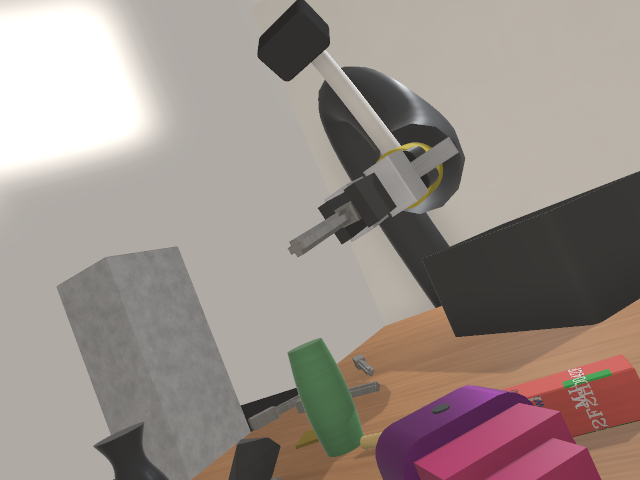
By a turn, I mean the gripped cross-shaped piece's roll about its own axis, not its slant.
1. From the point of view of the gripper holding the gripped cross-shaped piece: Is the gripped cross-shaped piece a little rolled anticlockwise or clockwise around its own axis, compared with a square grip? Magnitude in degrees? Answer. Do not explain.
7° anticlockwise
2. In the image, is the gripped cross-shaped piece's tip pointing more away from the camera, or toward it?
Toward
